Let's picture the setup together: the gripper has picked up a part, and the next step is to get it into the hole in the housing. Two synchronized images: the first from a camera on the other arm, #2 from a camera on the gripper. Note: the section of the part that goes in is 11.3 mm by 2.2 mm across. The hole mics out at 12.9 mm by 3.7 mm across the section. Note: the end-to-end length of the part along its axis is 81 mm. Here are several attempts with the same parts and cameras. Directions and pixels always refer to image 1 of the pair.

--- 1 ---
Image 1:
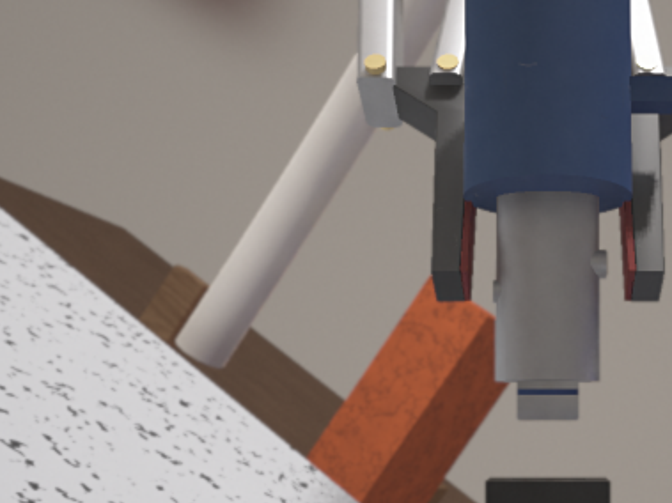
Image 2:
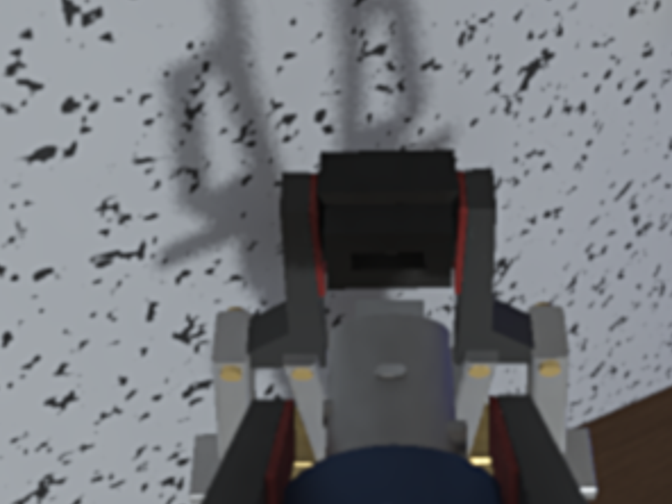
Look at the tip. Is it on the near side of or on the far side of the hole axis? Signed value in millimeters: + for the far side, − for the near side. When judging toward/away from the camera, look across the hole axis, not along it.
0.0
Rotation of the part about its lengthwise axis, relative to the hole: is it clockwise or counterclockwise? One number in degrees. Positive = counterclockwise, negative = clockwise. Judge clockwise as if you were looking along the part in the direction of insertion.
0.0
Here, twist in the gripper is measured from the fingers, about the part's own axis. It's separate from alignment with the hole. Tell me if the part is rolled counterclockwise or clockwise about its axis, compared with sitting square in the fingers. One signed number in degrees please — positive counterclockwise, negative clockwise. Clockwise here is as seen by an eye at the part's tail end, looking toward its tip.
0.0

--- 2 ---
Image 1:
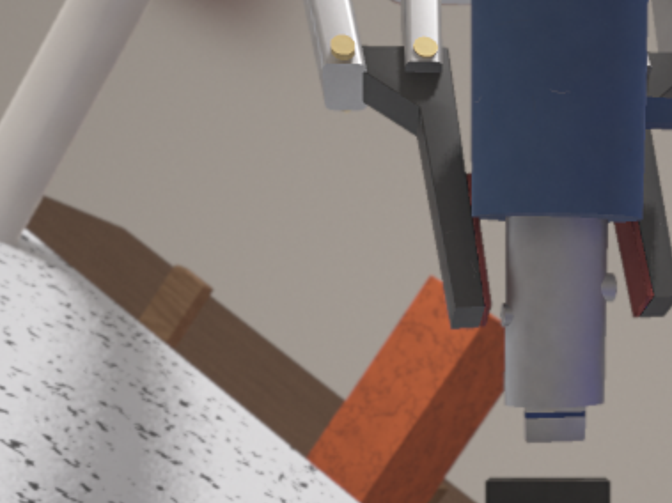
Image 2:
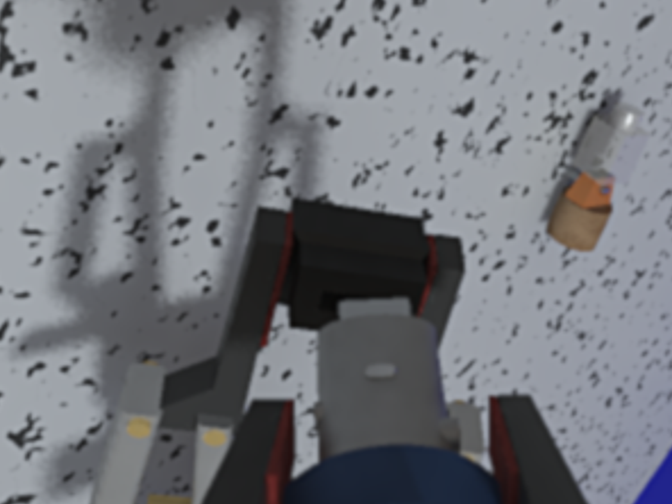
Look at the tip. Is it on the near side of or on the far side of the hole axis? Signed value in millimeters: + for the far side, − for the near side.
+4.8
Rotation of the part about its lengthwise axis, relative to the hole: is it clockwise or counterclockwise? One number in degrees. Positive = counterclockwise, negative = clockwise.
+14.0
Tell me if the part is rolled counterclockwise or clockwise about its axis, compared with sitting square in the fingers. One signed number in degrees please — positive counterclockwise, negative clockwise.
-0.3

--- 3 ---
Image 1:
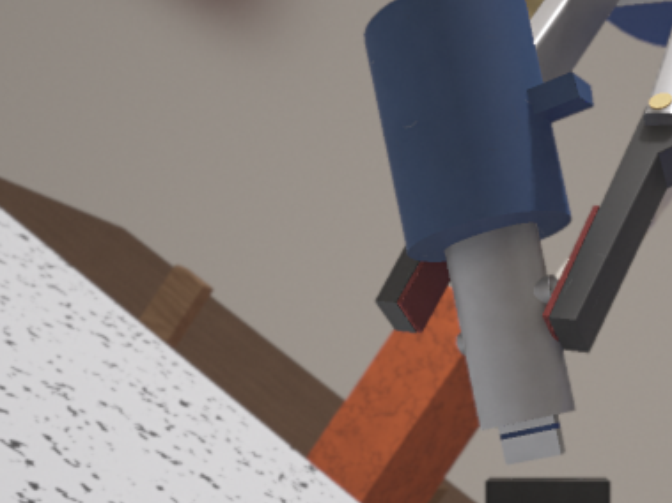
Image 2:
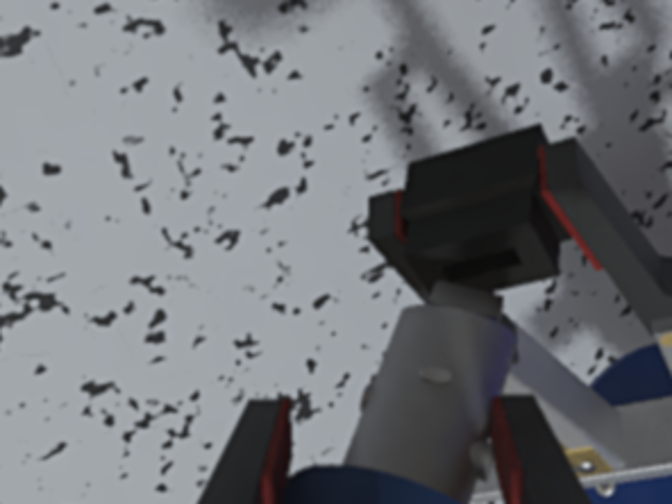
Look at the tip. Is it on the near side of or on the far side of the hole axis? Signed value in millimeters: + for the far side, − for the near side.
-1.5
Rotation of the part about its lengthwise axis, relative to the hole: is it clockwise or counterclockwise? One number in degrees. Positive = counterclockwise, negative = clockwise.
-26.1
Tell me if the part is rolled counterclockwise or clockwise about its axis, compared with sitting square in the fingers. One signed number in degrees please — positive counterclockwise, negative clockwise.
+1.8

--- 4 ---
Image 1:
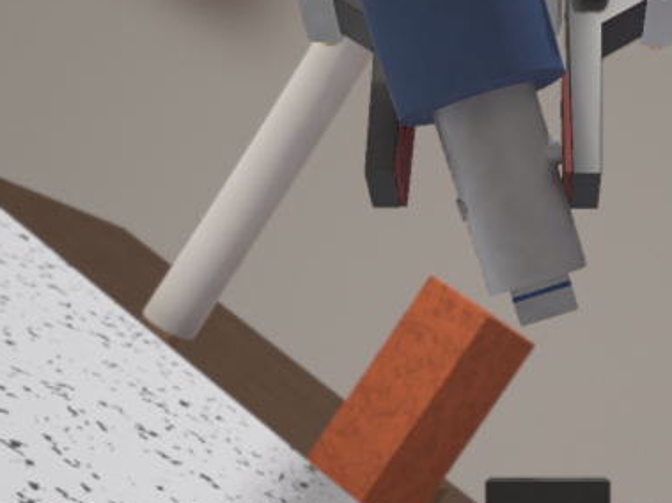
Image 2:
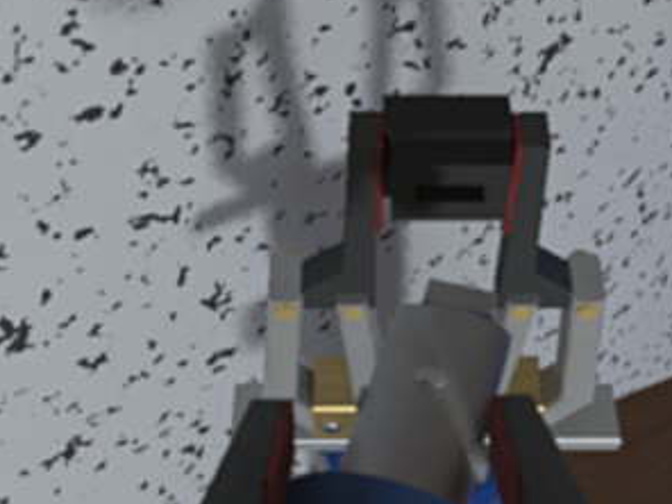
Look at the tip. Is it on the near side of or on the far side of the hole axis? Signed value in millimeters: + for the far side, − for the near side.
+3.3
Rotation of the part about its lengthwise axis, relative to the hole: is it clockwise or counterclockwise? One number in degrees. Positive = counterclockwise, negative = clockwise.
+0.5
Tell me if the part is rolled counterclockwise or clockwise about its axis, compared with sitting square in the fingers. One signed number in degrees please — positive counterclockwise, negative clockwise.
+1.3
